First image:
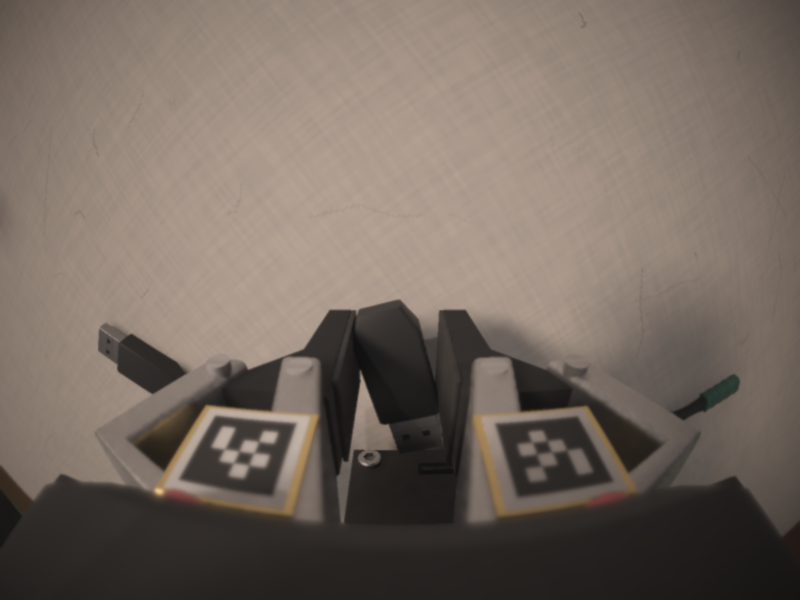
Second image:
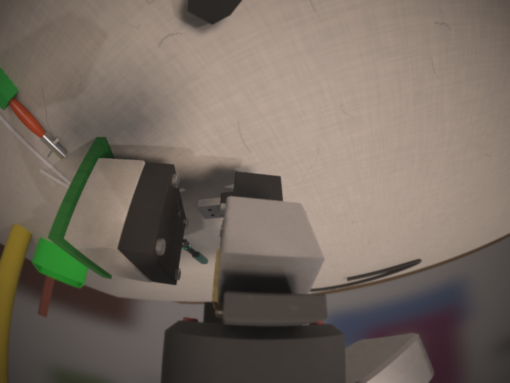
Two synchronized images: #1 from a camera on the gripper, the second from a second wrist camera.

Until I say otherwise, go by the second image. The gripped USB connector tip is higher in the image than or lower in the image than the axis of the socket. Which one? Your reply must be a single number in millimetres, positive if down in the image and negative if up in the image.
-1
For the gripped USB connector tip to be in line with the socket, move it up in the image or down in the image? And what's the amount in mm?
Down, 1 mm
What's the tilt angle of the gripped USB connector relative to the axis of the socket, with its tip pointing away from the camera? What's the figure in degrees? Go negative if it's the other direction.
11
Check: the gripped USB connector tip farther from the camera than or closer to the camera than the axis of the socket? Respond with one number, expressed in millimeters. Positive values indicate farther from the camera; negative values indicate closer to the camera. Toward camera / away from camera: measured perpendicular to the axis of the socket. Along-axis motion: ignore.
-6
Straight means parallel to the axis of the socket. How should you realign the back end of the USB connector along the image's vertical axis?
Tilt it down
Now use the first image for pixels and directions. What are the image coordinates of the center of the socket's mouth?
(438, 468)
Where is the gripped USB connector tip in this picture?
(420, 445)
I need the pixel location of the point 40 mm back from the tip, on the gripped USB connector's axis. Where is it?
(379, 309)
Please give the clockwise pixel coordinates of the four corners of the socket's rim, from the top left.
(417, 463), (458, 461), (460, 473), (418, 474)
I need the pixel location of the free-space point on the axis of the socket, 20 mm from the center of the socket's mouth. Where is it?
(443, 418)
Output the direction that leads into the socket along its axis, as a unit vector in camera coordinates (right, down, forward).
[0.00, 0.93, 0.37]
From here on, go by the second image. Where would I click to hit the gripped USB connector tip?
(200, 209)
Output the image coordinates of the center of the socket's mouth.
(178, 208)
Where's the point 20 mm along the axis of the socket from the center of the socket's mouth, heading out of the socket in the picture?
(215, 212)
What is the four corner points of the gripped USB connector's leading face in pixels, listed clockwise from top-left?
(197, 199), (204, 212), (204, 219), (196, 207)
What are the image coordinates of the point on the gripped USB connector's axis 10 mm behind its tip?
(219, 207)
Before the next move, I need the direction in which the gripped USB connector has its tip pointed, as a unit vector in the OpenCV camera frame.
[-0.99, 0.11, 0.07]
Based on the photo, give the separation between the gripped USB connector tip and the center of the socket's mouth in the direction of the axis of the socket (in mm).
13 mm
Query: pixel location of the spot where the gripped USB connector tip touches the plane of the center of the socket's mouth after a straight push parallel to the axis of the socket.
(175, 207)
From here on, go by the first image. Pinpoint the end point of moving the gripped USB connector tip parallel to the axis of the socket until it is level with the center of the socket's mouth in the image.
(419, 475)
